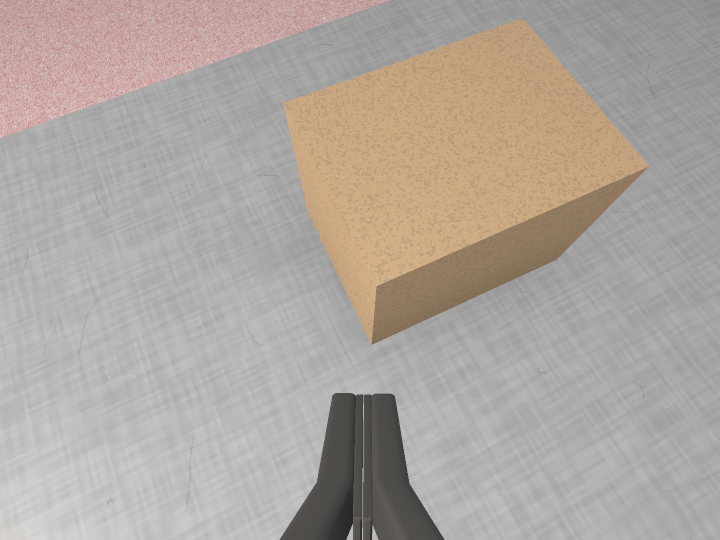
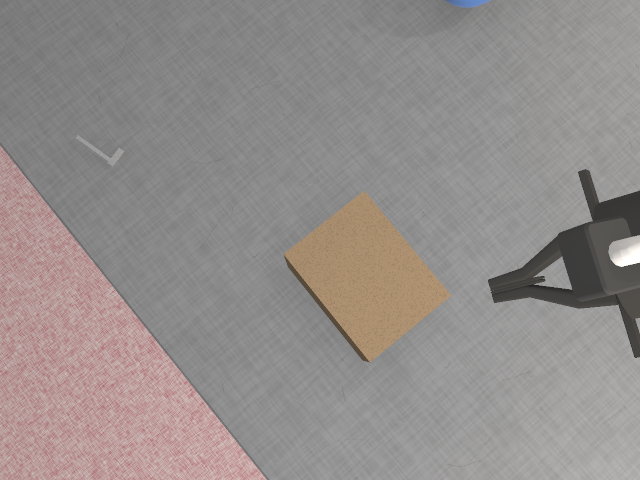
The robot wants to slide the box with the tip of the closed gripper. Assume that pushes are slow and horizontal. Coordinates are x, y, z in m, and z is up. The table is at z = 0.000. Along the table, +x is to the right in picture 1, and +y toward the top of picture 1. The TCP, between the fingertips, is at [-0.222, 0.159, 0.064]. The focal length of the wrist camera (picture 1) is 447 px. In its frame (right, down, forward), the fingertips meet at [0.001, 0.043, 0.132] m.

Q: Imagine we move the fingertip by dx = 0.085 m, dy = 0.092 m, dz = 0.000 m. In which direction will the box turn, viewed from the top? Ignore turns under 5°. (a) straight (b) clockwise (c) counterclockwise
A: c

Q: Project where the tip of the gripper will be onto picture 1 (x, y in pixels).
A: [591, 158]

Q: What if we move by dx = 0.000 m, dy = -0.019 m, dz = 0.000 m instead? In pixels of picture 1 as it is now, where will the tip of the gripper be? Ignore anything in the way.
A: [363, 486]
